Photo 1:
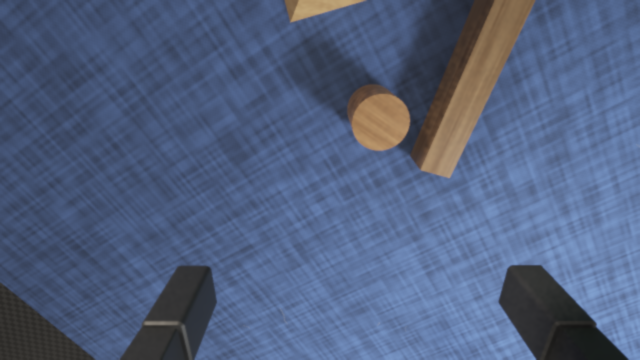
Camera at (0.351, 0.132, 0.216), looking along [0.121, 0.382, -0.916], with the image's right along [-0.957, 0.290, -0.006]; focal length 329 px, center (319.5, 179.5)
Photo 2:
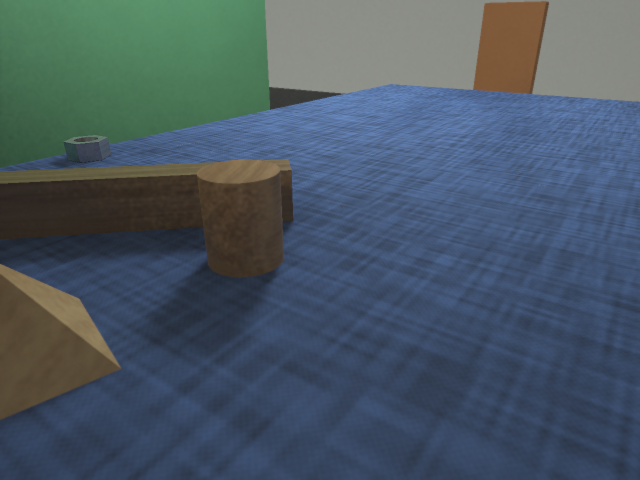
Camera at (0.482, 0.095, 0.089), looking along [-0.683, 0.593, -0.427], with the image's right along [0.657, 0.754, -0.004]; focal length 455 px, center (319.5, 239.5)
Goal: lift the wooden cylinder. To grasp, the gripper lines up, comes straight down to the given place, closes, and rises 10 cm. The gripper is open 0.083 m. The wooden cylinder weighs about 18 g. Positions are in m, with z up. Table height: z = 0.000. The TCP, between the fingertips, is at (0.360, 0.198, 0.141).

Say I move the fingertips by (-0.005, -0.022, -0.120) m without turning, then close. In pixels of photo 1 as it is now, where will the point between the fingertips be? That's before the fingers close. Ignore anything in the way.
(337, 115)

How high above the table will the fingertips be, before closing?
0.022 m

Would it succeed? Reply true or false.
true

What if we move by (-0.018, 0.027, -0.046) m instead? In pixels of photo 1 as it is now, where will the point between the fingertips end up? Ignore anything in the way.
(402, 249)

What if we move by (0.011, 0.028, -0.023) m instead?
(342, 304)

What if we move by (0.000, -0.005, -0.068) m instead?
(340, 176)

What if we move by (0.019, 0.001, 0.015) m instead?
(294, 343)
